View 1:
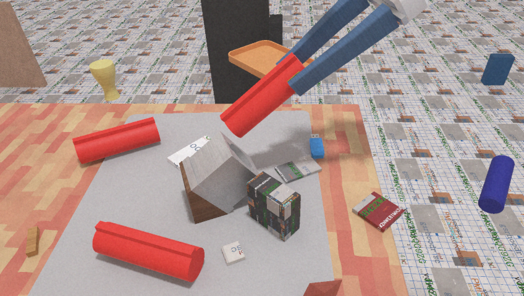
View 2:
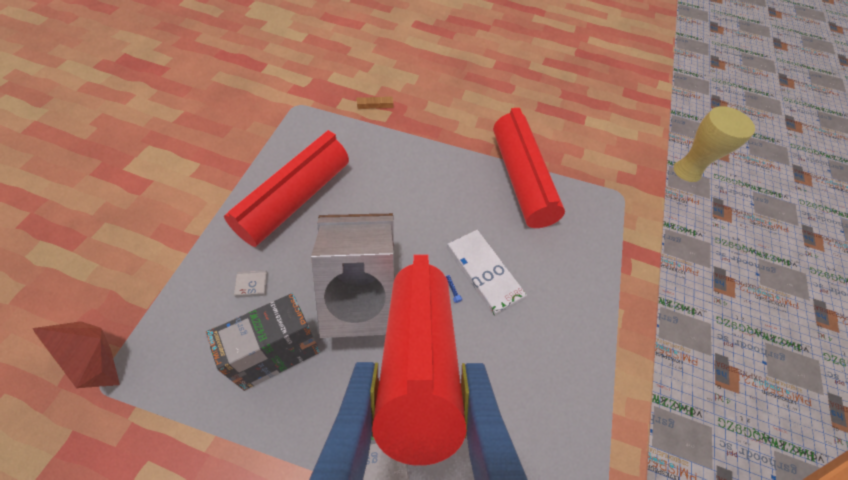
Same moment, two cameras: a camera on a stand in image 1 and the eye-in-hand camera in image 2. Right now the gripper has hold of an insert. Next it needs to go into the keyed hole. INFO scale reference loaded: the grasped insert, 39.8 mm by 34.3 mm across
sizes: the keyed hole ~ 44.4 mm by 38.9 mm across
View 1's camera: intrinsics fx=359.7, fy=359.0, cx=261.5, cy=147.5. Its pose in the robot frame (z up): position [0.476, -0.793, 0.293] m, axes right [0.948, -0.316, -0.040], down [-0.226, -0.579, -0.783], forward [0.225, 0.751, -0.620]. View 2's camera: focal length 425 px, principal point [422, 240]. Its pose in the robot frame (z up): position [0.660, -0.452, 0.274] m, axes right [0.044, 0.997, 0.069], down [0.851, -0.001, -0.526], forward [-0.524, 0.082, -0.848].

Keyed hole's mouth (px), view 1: [241, 156]
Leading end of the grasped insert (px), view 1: [232, 127]
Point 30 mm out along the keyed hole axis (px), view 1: [260, 139]
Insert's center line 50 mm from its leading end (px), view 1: [262, 101]
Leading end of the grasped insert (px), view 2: [420, 288]
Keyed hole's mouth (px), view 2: [355, 297]
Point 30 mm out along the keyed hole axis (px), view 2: [353, 325]
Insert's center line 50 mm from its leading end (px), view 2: [420, 333]
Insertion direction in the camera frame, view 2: [-0.10, -0.41, 0.91]
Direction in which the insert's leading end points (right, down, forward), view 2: [0.00, -0.35, 0.94]
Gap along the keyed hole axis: 10.3 mm
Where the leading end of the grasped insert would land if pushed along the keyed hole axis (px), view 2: [419, 280]
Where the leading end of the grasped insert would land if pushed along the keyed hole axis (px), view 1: [226, 132]

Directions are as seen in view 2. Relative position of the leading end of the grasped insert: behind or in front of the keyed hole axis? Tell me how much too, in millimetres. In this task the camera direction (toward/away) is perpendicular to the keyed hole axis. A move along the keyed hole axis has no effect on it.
In front, 9.7 mm

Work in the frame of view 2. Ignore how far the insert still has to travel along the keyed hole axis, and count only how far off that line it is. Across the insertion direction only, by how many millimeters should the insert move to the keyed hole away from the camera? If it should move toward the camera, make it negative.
+9.7 mm

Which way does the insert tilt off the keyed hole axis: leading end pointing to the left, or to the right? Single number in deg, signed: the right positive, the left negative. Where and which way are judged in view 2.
6

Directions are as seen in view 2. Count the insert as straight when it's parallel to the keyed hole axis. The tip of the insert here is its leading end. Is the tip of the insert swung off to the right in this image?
Yes.

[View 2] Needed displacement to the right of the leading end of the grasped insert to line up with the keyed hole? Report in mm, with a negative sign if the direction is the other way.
-41.2

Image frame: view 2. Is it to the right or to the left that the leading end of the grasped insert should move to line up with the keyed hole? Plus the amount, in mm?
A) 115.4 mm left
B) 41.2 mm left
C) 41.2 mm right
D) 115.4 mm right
B

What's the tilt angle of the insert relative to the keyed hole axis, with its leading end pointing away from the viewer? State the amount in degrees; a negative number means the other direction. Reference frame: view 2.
4

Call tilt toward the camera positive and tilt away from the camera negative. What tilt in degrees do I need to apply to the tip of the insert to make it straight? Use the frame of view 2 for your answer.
+4°

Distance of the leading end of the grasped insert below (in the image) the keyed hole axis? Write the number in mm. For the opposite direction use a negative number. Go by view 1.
-33.7

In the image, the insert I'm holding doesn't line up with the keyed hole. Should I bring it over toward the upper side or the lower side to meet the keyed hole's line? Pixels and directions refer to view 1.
lower
